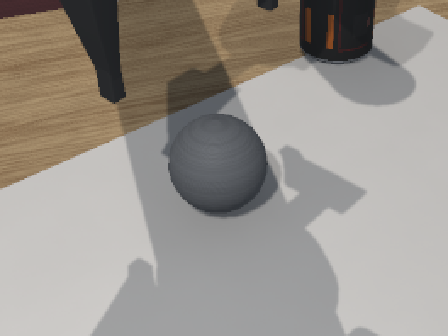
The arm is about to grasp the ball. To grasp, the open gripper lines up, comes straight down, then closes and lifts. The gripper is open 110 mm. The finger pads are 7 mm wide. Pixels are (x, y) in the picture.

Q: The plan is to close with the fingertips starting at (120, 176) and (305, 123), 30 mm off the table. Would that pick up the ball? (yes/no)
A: yes
